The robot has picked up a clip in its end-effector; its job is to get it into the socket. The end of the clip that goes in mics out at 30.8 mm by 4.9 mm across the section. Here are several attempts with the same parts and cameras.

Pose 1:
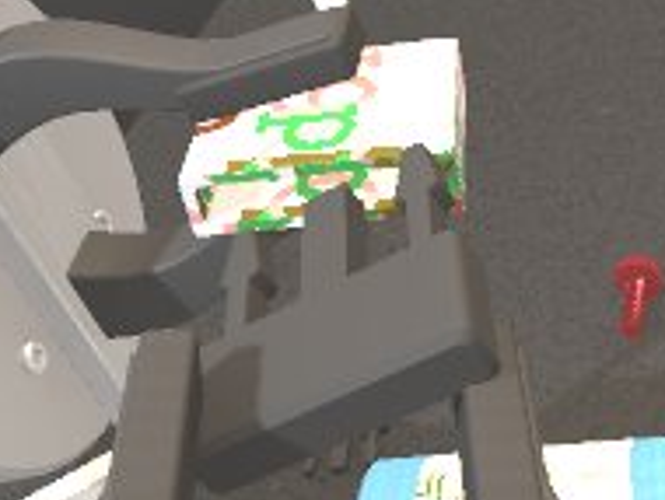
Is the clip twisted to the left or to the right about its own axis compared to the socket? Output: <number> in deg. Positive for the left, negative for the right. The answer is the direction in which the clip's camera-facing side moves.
22

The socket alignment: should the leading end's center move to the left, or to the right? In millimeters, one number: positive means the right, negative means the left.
-2.0

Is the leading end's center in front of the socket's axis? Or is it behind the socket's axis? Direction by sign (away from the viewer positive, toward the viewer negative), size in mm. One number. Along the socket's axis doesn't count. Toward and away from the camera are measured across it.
-2.0

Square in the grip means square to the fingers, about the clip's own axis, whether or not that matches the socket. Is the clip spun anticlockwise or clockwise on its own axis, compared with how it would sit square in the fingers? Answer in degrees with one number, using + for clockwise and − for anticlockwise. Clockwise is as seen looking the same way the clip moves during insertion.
-32
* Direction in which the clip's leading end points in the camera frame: [0.01, -0.54, 0.84]

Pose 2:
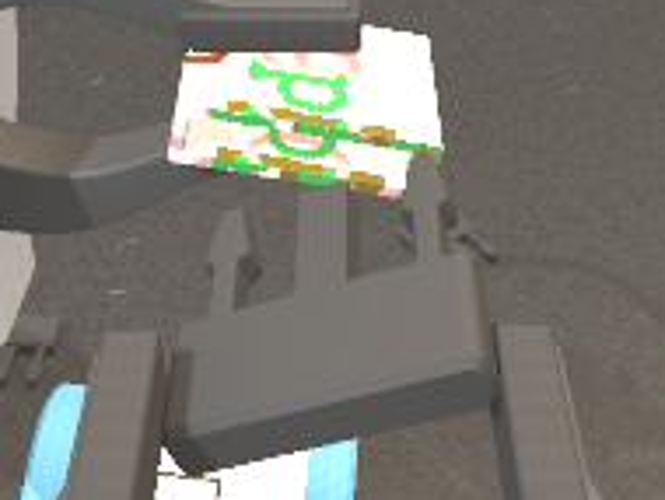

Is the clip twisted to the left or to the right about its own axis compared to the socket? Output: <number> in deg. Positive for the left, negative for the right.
32

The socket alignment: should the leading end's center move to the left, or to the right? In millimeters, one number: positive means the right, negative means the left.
-3.3

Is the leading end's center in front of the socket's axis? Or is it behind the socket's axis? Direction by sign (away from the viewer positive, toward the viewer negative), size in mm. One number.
-2.2

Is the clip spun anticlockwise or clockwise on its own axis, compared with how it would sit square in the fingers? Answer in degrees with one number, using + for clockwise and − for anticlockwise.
-19
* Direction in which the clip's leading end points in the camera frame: [0.02, -0.56, 0.83]

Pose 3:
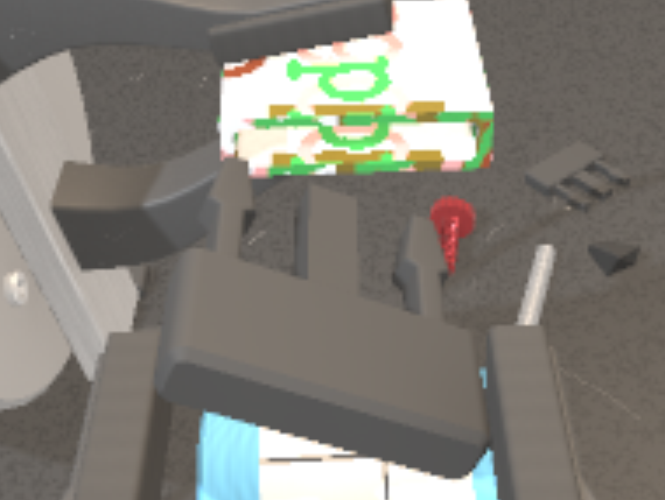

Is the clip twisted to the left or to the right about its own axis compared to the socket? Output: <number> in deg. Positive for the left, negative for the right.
-24

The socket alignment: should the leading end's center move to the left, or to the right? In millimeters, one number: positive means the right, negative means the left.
4.4

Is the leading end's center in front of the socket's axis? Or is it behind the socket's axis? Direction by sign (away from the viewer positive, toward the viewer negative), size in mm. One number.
0.2

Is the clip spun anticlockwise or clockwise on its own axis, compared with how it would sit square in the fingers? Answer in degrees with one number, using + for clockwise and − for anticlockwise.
24
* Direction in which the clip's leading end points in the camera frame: [0.01, -0.54, 0.84]

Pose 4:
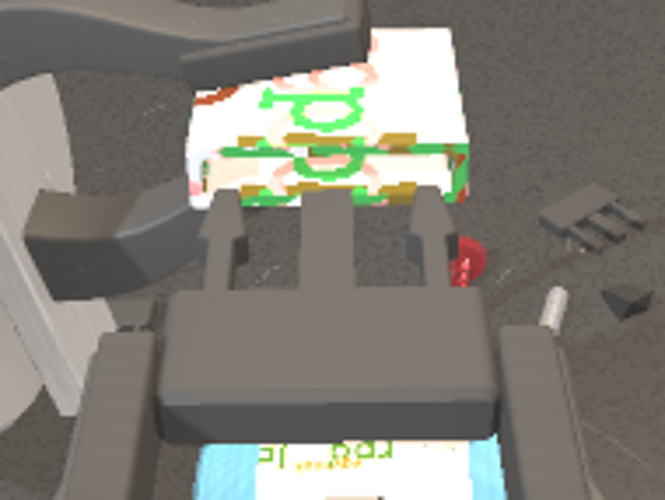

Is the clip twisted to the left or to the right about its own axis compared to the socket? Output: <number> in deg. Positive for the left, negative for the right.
0

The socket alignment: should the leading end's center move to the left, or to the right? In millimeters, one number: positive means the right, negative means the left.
0.0

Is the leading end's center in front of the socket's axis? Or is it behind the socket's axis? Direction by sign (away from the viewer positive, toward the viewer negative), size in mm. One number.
0.0

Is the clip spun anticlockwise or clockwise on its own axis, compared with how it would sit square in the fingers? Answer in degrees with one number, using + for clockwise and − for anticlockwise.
0
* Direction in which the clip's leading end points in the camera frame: [0.01, -0.54, 0.84]

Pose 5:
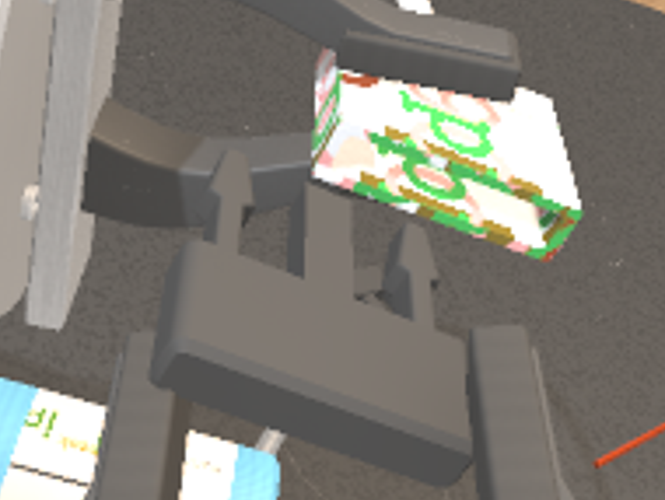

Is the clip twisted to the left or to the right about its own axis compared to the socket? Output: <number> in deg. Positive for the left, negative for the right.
-3

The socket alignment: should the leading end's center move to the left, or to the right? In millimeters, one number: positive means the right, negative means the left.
16.4

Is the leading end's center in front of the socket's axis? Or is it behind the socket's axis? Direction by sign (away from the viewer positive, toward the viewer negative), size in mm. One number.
-6.2

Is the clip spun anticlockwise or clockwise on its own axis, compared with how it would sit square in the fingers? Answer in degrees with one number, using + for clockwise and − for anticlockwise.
29
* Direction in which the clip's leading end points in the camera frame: [0.01, -0.54, 0.84]

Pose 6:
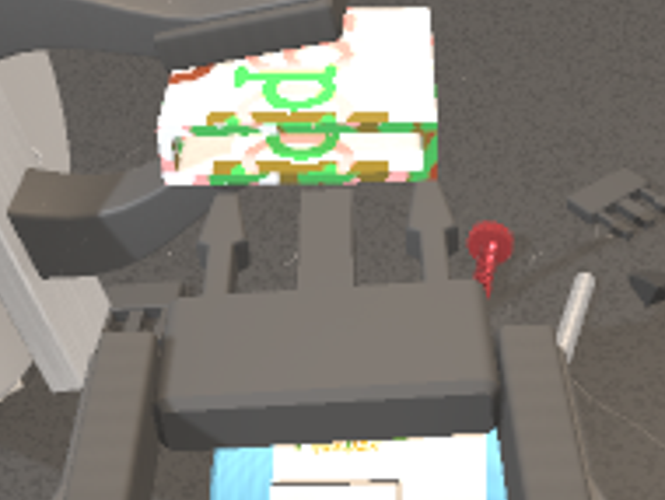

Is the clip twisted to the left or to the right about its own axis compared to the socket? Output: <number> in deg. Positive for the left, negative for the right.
2

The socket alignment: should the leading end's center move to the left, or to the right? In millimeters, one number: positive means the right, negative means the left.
-4.2

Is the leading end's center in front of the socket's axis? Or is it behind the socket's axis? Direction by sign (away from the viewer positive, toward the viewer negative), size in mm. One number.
1.8

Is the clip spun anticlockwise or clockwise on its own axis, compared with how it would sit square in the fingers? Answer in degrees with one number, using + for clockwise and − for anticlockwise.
-4
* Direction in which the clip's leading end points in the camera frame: [0.01, -0.54, 0.84]

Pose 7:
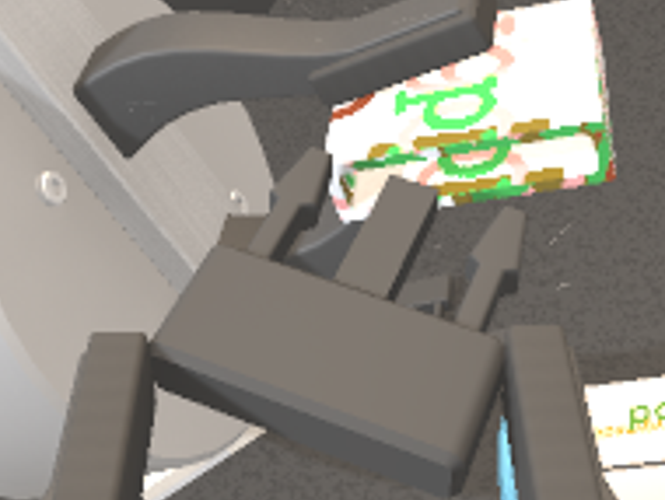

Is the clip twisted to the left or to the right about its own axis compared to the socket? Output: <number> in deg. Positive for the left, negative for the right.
-20

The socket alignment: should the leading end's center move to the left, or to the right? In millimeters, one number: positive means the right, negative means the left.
6.1

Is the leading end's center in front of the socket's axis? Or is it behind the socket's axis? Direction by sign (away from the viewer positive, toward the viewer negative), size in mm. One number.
-1.5

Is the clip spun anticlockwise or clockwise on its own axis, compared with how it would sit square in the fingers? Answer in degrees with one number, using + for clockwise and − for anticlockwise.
2
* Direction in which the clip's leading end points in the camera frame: [0.40, -0.60, 0.70]

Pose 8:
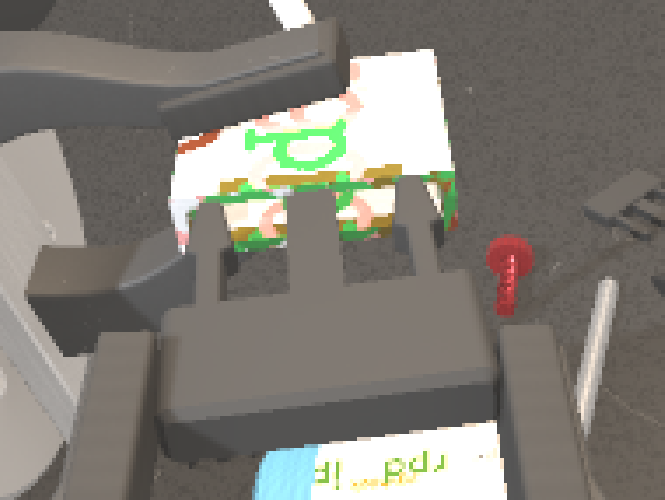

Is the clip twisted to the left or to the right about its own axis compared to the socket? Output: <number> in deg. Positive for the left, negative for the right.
0

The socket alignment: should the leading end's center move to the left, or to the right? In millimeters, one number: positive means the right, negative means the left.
0.5

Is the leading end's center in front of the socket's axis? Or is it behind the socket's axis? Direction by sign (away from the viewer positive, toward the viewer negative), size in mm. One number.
-2.5

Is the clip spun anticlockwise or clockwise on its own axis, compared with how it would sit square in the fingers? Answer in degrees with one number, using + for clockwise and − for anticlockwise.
-5
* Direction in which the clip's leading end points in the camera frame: [-0.06, -0.53, 0.85]
